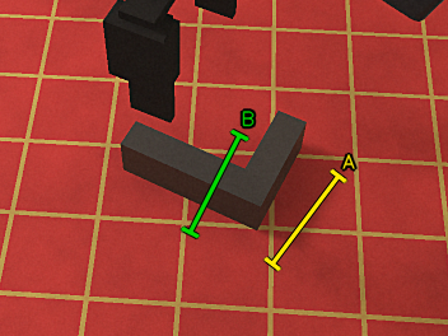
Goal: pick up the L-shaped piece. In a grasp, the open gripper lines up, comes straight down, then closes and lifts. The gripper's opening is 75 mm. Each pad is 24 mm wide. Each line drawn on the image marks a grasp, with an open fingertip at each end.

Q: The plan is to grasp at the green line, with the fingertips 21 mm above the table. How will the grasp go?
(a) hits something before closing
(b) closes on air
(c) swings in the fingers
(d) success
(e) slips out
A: d
